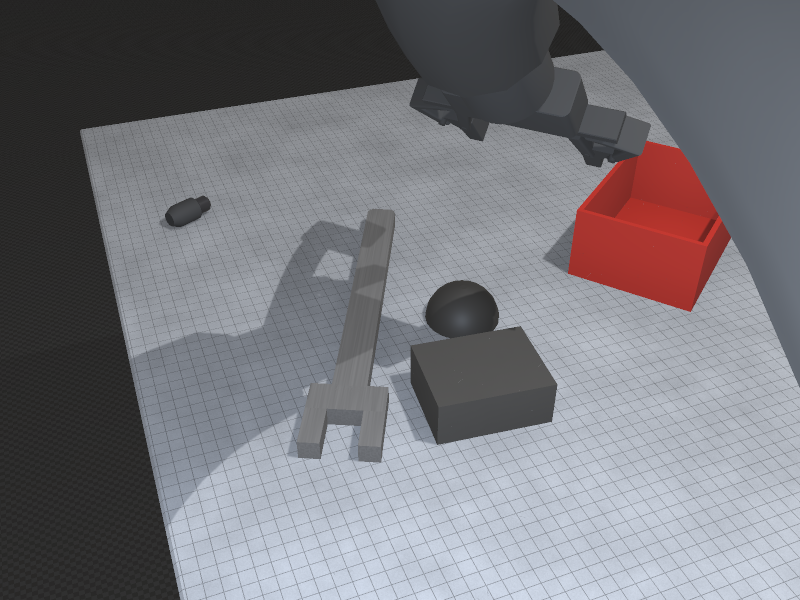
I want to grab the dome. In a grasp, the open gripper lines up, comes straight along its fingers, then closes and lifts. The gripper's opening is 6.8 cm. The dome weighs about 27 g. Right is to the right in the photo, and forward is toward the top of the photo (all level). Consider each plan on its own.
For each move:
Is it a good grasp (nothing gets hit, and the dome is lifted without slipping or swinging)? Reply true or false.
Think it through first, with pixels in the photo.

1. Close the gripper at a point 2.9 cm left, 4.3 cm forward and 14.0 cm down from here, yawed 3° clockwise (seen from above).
Open fingertips: (434, 270) and (514, 296)
Their height above the table: 1.9 cm
Way in: clear.
The fingers overlap it by 2.1 cm from their tips.
They meet a corner or a slope.
That's too steep for friction to hold.
Answer: false

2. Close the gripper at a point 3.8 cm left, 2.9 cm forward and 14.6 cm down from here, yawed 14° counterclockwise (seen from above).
Open fingertips: (419, 294) and (507, 306)
Their height above the table: 1.3 cm
Way in: clear.
The fingers overlap it by 2.1 cm from their tips.
Width at the pads: 5.2 cm
Once gripped, the pads press on it about 15° from head-on.
Weight: about 27 g
Center of mass: (462, 305)
The pads can hold that.
Answer: true
